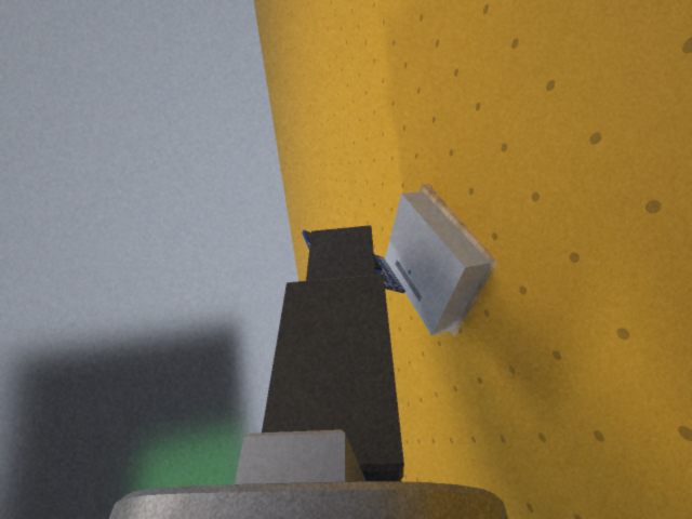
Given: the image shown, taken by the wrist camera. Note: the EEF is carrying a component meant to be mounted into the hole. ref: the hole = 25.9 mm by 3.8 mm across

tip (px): (393, 274)
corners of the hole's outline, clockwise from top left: (396, 258), (421, 296), (419, 302), (395, 264)
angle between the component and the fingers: 75°
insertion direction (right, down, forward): [0.94, -0.15, 0.31]
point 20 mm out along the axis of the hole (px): (369, 286)
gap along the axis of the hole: 5.9 mm
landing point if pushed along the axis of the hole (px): (404, 272)
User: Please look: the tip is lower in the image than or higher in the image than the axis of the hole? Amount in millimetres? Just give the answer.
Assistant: 3.4 mm higher
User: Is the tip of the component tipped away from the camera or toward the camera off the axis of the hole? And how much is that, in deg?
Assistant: 25° away
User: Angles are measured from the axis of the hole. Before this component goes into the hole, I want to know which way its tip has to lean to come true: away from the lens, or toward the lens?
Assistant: Toward the lens
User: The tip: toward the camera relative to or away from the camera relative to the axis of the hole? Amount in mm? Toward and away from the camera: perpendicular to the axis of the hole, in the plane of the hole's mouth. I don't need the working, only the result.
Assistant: 1.8 mm away
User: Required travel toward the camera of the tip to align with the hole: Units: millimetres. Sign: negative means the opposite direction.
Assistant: 1.8
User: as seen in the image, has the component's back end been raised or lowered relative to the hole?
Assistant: it's been raised.
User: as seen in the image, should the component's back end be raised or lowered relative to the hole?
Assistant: it should be lowered.
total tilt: 30°
